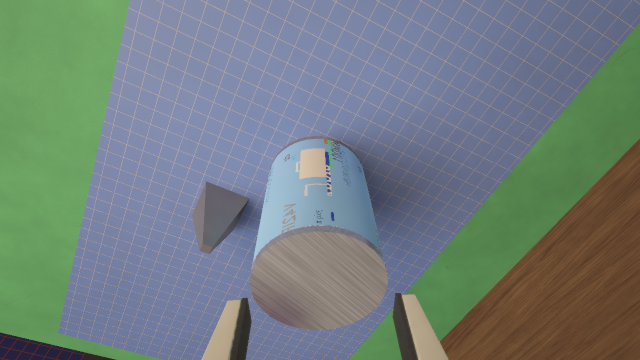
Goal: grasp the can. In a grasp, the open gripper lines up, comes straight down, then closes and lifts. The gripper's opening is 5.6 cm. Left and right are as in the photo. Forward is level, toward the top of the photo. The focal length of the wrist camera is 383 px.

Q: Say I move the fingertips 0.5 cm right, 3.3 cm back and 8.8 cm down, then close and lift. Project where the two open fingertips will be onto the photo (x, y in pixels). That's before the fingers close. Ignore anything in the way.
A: (281, 231) and (370, 228)

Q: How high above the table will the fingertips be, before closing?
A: 6.7 cm

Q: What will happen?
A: A finger hits the can on the way in.

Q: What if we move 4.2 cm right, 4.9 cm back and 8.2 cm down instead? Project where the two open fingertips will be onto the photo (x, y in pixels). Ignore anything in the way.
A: (340, 255) and (427, 252)

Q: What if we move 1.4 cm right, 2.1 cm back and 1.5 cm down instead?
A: (290, 313) and (414, 309)

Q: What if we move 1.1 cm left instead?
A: (221, 309) and (365, 304)
